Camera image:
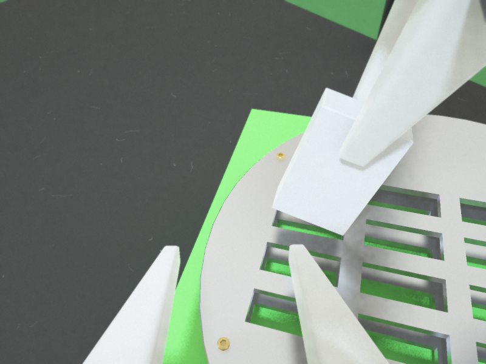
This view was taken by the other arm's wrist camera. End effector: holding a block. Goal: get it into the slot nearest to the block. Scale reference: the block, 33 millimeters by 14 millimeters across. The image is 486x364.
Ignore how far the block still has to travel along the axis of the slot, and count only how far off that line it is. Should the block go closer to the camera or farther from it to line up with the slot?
Farther
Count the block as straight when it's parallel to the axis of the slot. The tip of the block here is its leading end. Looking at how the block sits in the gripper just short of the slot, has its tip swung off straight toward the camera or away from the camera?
Its tip has swung 7° toward the camera.
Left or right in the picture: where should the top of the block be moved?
Left
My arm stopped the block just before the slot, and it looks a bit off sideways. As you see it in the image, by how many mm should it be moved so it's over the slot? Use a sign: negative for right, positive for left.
-0.8 mm
